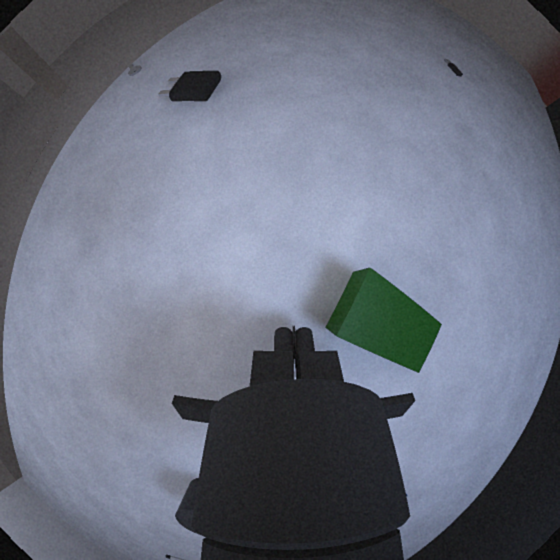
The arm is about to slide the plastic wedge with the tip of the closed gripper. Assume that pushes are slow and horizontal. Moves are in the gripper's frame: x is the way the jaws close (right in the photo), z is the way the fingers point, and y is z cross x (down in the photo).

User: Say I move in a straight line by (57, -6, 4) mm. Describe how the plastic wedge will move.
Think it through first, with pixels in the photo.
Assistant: The push goes from (293, 336) to (374, 324).
In the photo, it goes mostly right.
The center of mass is at (382, 321).
The push's line passes through the center of mass.
Pushing right, through the center of mass, slides it with almost no turn.
Answer: It slides along with almost no turn.

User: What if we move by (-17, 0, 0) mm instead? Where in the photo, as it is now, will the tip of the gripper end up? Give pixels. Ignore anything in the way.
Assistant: (267, 336)

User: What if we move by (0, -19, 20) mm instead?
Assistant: (293, 296)
